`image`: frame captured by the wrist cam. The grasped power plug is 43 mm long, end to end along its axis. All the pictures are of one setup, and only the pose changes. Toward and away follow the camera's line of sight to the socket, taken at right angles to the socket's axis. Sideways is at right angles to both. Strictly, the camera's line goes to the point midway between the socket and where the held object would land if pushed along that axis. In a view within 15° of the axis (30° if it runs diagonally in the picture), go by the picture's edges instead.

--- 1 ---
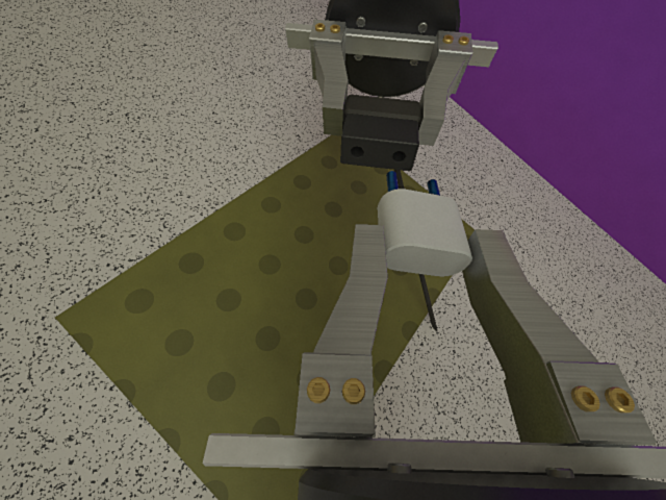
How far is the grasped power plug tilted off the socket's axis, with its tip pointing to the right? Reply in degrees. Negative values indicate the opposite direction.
-6
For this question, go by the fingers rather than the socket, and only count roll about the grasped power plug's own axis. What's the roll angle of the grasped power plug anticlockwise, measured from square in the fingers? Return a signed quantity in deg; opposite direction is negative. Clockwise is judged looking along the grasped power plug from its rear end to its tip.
-10
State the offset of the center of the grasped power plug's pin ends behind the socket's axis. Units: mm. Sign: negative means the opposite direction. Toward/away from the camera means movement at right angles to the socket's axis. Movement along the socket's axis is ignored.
+5.4
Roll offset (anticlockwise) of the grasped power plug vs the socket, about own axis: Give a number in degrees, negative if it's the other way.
-10
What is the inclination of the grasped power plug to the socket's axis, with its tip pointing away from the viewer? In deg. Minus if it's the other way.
-1
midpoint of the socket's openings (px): (377,154)

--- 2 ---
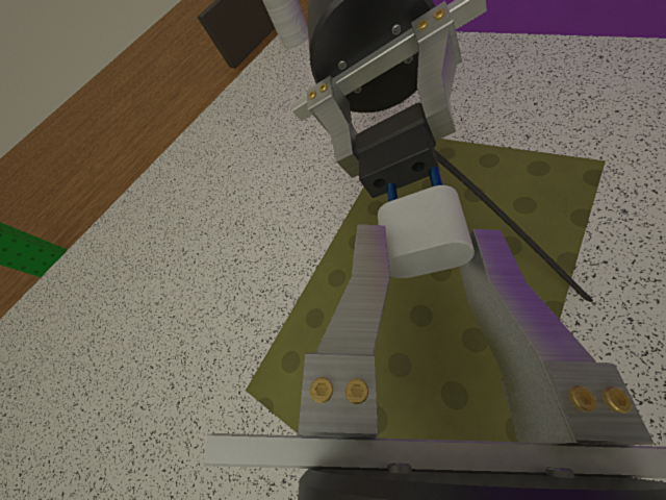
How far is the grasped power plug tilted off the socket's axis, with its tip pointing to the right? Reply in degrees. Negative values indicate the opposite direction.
0
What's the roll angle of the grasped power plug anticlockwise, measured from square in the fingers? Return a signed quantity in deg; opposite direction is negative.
+31
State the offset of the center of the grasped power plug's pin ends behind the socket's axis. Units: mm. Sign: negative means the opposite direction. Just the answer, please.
-1.8
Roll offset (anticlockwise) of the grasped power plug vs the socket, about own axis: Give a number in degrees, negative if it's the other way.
-2
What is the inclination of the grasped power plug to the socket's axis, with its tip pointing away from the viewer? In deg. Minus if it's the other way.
0
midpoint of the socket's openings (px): (398,175)

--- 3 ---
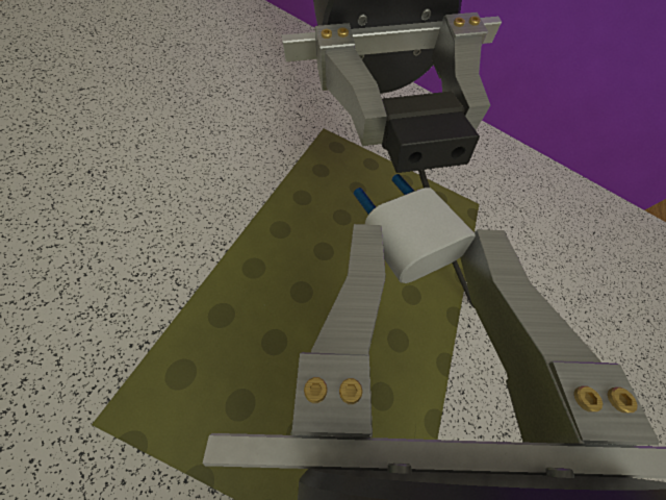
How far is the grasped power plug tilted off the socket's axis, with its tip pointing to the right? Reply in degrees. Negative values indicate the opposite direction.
-15
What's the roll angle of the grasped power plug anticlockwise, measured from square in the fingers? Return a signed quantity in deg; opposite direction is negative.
+3
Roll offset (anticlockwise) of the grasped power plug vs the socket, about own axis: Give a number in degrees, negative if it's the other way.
-1
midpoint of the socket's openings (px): (436,155)

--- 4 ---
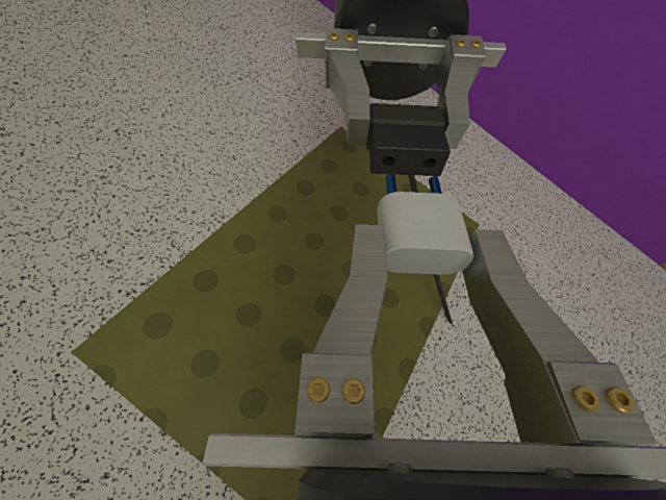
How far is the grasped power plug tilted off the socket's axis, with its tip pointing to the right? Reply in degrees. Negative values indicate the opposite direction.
0
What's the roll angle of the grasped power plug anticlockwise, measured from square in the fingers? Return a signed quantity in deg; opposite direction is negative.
0
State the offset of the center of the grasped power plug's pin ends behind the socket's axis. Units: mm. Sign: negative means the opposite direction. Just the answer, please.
0.0
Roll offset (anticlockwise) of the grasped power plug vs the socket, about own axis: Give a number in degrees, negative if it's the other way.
0
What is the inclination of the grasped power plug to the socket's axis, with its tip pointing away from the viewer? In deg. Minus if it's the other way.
0
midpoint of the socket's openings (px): (409,162)

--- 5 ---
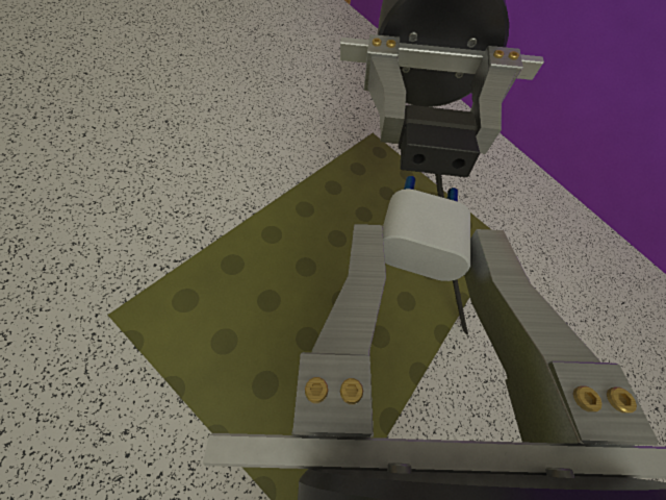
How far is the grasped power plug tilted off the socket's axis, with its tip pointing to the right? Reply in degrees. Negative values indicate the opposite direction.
+7
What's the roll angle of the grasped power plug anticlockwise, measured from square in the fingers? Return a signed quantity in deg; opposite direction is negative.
-4
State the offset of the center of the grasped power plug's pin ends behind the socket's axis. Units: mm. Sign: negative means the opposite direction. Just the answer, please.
-1.6
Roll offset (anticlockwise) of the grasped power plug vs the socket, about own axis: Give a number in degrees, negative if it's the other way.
-4
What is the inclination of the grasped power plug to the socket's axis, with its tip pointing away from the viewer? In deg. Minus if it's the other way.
+5
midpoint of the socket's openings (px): (438,161)

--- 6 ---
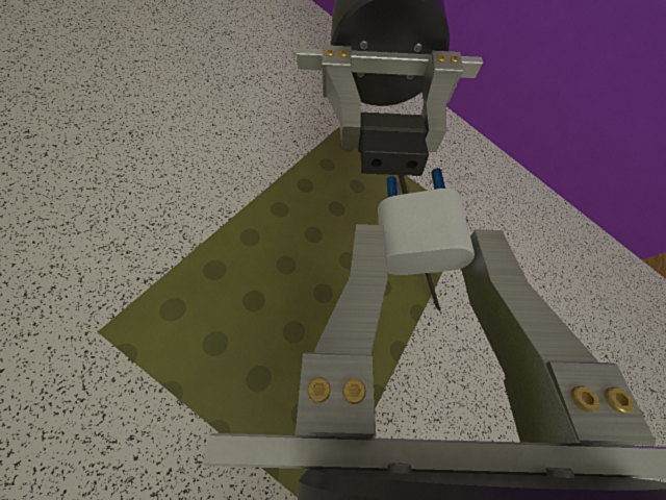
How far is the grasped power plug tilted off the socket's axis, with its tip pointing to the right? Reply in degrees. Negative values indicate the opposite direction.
+1
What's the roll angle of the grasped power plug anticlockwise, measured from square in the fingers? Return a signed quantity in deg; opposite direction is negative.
+18
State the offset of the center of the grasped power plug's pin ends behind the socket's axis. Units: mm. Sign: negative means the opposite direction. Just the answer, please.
-15.3
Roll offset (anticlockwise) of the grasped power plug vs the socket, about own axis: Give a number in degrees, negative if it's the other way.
+18
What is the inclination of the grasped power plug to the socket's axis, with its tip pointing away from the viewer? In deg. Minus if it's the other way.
-2
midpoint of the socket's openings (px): (394,164)

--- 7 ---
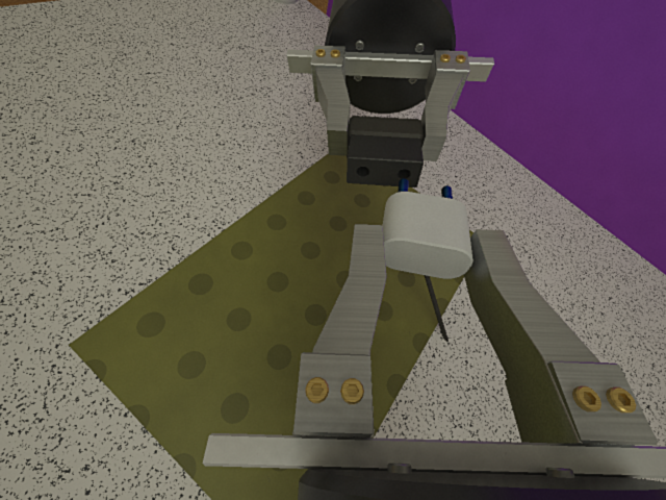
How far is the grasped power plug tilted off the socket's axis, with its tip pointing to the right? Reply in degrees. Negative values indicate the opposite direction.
+5
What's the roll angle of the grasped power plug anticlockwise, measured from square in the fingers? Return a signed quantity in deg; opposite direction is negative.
-1
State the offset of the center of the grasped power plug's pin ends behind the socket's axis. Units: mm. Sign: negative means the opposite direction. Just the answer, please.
+4.2
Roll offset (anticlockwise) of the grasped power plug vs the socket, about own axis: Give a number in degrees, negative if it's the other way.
-2
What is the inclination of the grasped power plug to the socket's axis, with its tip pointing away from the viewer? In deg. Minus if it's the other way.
+5
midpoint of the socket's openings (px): (383,173)

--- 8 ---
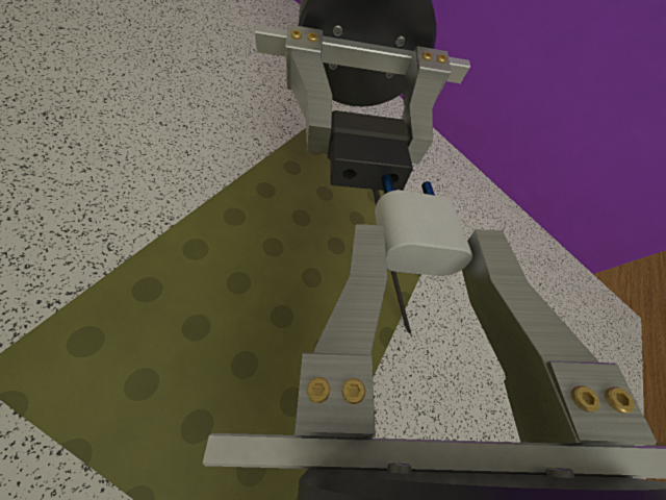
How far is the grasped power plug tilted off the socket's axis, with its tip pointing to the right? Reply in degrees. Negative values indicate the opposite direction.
-1
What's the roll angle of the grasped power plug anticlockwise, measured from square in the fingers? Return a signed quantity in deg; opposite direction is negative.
-11
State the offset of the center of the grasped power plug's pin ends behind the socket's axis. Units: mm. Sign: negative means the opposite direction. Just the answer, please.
+6.3
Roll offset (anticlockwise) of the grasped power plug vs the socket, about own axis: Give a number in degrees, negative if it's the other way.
-5
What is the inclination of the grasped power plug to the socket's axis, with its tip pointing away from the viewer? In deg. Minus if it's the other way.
+3
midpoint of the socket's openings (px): (370,177)
